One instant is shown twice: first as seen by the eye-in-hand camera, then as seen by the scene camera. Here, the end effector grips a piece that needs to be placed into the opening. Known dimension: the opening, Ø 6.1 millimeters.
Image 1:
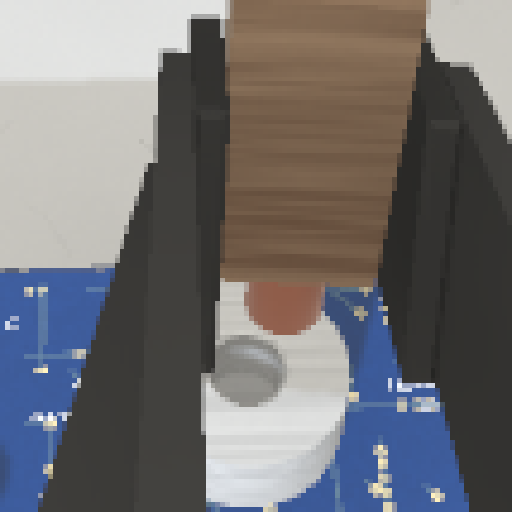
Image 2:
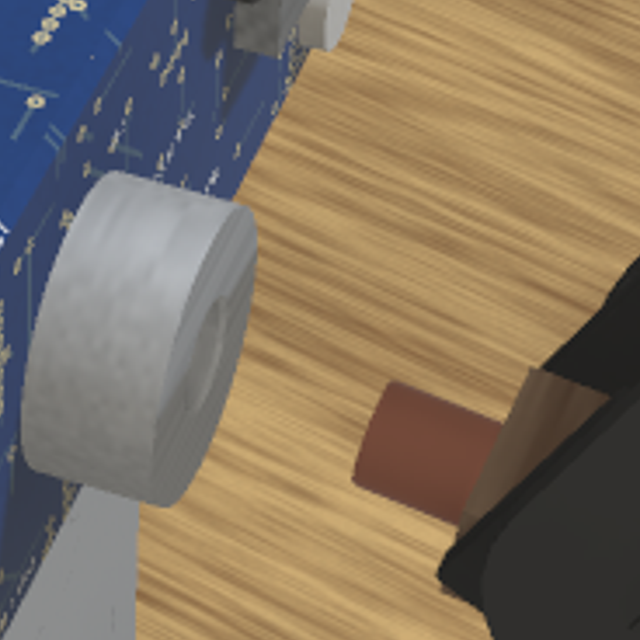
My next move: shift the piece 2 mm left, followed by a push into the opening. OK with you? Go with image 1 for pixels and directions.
No. Tilt the piece's rear end 7 degrees to the near side, pivoting on its leading end. Then make that move, and slide it straight in.

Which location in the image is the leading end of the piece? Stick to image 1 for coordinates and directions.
(282, 305)

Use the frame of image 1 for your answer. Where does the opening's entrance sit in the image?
(246, 367)

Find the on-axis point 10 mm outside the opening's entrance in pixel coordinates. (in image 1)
(253, 301)

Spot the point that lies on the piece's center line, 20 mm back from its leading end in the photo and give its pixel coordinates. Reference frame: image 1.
(308, 121)

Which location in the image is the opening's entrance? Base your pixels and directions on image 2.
(206, 356)

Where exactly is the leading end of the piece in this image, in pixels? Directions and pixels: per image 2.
(372, 431)

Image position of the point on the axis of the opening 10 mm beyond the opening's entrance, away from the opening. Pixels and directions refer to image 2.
(385, 407)

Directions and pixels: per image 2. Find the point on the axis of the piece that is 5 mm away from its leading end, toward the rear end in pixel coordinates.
(461, 467)

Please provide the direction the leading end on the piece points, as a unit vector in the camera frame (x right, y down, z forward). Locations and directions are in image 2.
[-0.91, -0.33, 0.24]

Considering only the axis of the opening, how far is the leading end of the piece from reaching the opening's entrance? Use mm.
10 mm

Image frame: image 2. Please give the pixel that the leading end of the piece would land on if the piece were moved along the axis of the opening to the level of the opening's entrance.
(192, 380)

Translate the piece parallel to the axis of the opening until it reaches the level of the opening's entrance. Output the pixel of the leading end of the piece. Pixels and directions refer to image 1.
(274, 370)

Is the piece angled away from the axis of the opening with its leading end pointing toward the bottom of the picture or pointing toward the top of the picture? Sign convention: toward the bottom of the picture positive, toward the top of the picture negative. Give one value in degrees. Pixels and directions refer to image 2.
-6

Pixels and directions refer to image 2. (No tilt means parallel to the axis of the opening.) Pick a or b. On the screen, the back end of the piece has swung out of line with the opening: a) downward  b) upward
a

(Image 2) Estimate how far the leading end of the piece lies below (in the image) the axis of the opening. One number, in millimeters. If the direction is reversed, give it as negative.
1
